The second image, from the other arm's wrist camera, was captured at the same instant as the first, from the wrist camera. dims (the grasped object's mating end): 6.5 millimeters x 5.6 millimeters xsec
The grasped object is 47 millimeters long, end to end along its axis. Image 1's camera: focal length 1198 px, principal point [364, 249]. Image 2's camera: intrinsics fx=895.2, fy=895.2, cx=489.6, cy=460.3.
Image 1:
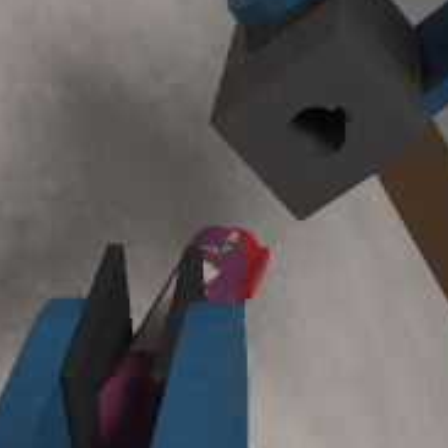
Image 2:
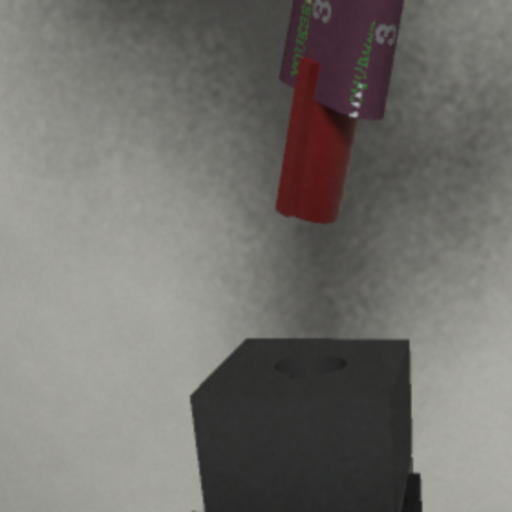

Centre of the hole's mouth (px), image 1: [317, 132]
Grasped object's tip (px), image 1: [234, 252]
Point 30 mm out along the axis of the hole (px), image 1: [300, 288]
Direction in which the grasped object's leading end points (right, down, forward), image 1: [0.05, -0.26, 0.96]
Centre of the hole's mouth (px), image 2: [310, 364]
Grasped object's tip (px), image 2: [309, 212]
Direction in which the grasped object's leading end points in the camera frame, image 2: [-0.28, 0.81, 0.51]
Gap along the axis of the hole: 12 mm
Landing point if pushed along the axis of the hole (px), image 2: [318, 331]
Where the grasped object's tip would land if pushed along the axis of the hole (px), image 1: [245, 195]

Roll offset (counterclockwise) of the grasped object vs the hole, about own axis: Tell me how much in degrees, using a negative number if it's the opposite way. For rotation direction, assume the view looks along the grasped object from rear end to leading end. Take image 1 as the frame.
-38

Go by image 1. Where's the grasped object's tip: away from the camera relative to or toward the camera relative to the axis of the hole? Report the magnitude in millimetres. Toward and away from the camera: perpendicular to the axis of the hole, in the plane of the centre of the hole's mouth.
Away, 10 mm

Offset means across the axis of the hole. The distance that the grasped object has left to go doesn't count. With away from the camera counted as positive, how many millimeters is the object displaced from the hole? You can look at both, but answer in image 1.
10 mm

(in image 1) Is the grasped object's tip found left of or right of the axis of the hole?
Left

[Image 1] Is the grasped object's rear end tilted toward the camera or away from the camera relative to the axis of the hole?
Toward
